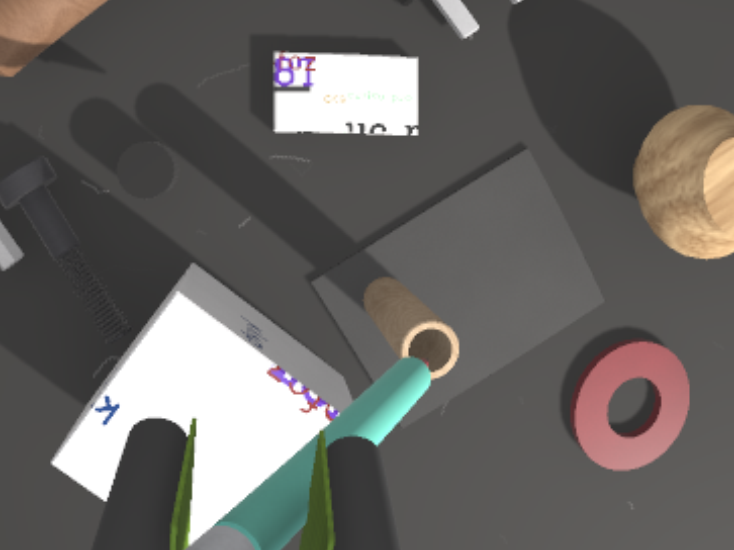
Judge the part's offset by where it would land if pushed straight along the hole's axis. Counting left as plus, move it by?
-3 mm
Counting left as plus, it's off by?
3 mm
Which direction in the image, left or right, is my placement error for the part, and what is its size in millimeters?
Left, 3 mm
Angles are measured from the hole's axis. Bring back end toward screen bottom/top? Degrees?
Toward screen top, 4°
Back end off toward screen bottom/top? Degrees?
Toward screen bottom, 4°
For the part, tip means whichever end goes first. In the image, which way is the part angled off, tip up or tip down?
Tip up
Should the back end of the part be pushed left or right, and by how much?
Right, 29°
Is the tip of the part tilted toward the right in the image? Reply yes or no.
yes
